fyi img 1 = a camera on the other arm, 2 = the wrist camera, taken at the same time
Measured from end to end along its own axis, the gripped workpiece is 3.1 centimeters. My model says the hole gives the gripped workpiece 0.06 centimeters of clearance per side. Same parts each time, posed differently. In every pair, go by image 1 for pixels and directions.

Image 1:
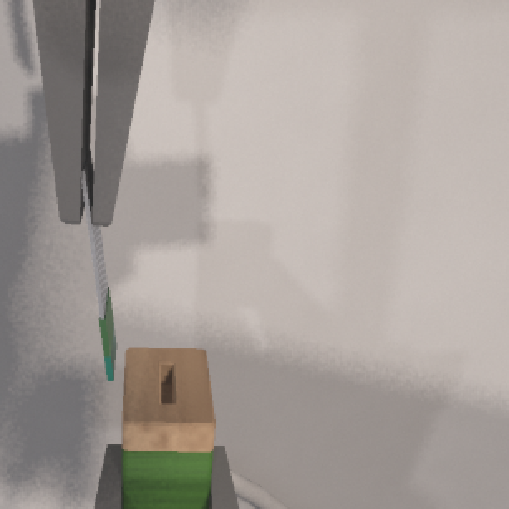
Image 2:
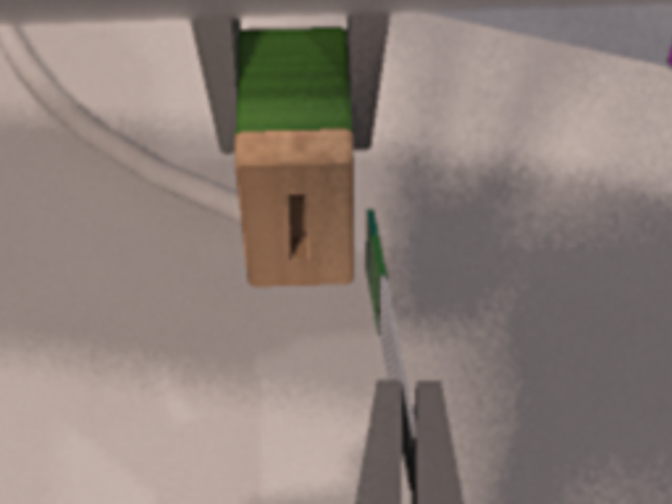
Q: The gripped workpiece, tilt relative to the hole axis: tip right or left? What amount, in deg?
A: right, 6 deg
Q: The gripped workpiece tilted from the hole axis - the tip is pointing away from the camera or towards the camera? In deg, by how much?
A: towards, 1 deg
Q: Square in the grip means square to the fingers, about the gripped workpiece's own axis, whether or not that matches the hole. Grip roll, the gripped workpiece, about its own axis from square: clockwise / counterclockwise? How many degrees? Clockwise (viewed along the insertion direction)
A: 0 deg

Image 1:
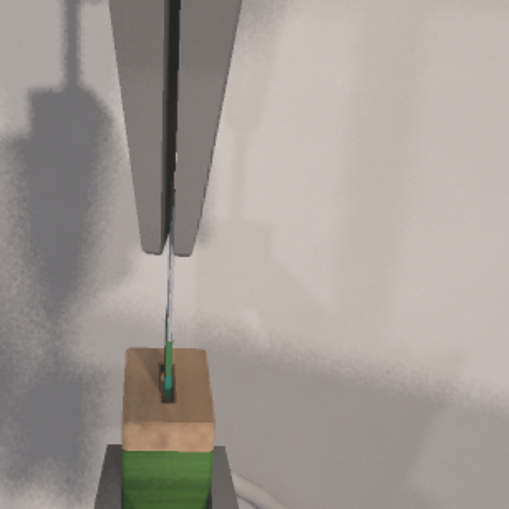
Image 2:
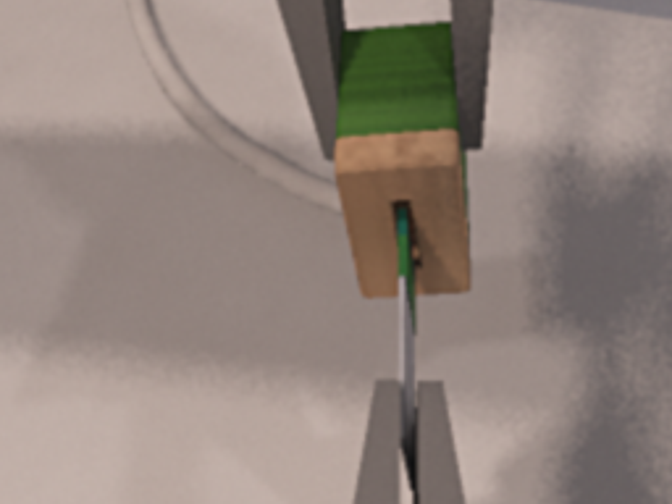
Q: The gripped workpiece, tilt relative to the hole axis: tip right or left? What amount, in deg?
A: 0 deg
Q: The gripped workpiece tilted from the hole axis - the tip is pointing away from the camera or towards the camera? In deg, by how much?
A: 0 deg
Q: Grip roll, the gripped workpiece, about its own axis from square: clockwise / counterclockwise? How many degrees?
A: counterclockwise, 8 deg

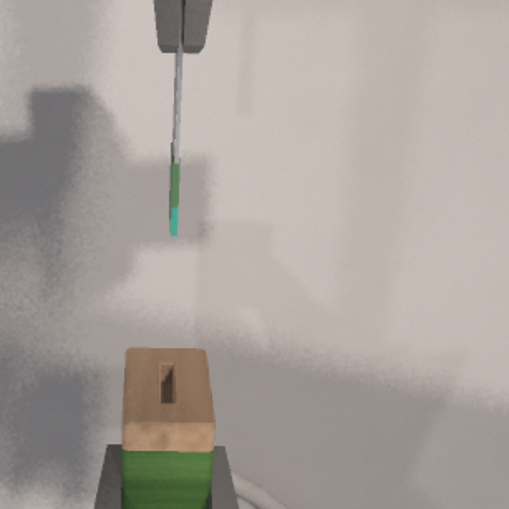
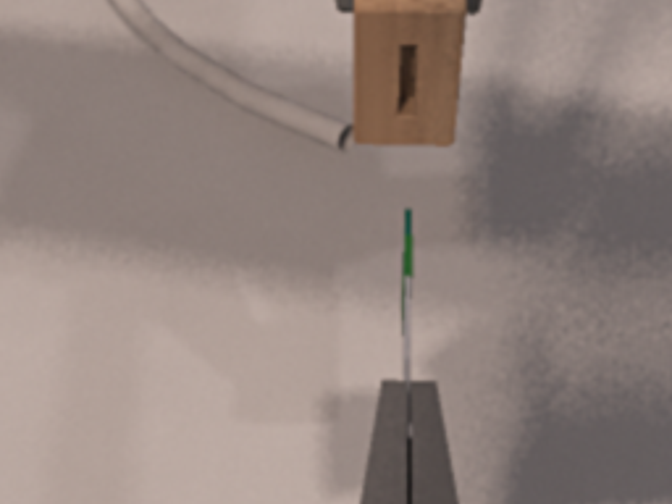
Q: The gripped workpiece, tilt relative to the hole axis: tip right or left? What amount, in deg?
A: 0 deg
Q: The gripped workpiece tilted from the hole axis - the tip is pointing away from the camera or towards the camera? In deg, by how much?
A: 0 deg
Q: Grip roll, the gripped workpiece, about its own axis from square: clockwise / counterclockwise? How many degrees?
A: 0 deg

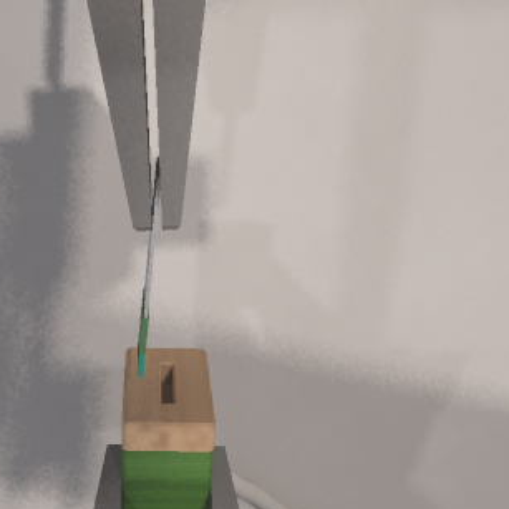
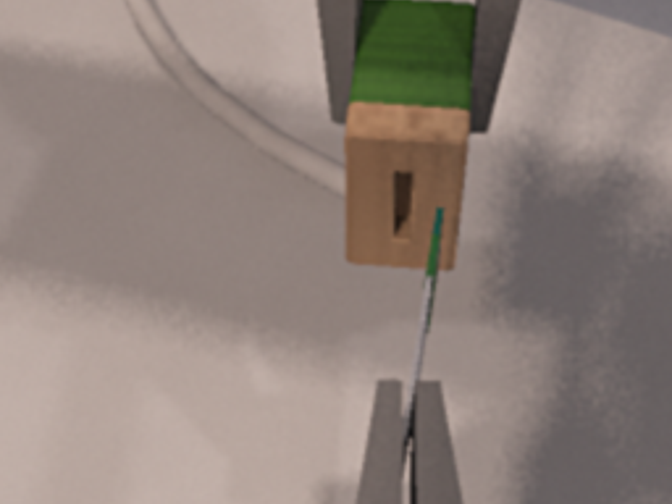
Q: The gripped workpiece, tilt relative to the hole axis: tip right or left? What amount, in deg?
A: left, 4 deg
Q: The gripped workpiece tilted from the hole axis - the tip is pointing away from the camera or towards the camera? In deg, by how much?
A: towards, 1 deg
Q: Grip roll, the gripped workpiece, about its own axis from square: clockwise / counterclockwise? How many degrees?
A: 0 deg
